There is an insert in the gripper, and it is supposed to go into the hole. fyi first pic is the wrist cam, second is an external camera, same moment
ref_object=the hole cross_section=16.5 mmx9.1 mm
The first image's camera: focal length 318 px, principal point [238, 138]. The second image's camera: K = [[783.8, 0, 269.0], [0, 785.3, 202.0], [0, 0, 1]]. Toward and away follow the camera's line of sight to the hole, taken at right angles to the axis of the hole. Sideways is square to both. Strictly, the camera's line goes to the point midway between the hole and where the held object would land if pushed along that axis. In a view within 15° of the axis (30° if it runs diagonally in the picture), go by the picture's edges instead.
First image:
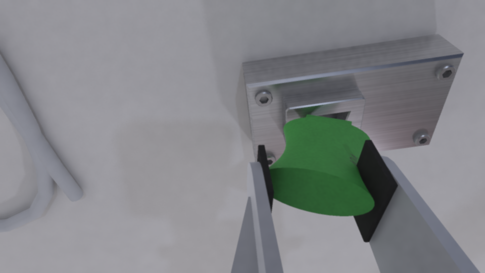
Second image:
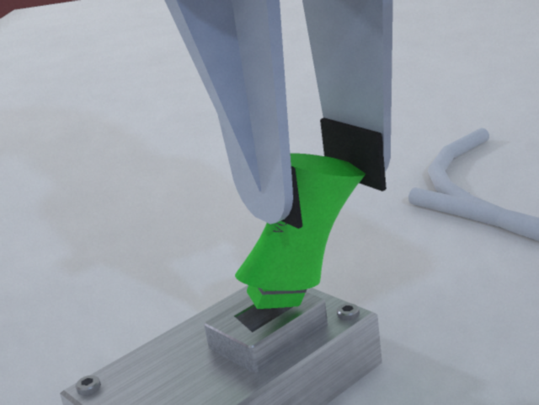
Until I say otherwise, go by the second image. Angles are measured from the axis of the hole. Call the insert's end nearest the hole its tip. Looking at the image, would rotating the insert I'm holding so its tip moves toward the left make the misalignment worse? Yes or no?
Yes
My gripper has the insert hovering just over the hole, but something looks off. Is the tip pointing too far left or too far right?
Too far left.
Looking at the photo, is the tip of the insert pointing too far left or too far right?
It's pointing too far left.
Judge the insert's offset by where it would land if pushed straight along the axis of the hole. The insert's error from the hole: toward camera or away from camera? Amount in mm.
Toward camera, 1.9 mm.
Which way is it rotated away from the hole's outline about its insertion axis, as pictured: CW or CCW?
CW
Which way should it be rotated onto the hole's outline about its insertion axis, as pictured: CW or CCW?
CCW
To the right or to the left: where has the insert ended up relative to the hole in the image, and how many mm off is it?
To the right, 1.9 mm
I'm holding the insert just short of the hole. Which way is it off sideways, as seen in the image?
Right.
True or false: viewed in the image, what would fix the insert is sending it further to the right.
False
